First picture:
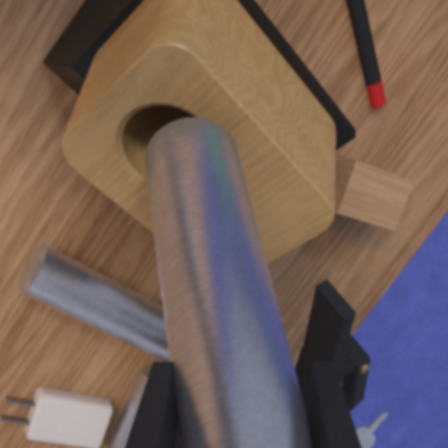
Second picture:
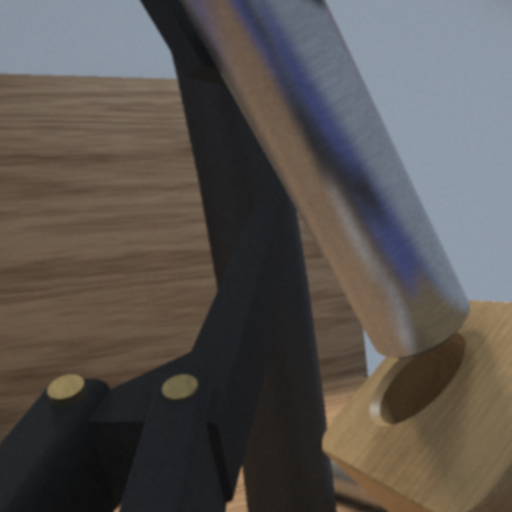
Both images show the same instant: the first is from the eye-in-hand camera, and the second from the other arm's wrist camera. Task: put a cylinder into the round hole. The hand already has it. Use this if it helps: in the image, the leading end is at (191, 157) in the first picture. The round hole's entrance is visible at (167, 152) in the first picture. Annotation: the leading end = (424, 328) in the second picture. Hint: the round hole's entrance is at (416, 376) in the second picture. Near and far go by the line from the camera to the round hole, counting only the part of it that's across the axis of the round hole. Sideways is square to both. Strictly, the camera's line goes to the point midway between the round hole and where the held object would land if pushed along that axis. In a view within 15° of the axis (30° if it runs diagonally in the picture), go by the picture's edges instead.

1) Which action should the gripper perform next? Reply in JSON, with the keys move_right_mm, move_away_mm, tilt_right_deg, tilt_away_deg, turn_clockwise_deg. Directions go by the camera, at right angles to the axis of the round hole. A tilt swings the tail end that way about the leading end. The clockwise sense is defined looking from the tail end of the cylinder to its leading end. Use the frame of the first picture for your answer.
{"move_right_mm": -7.5, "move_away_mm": 7.6, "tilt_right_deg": -14, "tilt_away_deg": 4, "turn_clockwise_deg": 0}
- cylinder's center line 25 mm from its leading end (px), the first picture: (201, 211)
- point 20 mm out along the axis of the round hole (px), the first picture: (157, 193)
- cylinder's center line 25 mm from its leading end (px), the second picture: (385, 255)
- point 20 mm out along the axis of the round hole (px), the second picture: (370, 328)
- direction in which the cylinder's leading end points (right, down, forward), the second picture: [0.41, 0.82, 0.40]
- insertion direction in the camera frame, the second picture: [0.63, 0.71, 0.33]
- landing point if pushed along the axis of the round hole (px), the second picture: (443, 349)
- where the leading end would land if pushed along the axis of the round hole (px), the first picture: (194, 140)
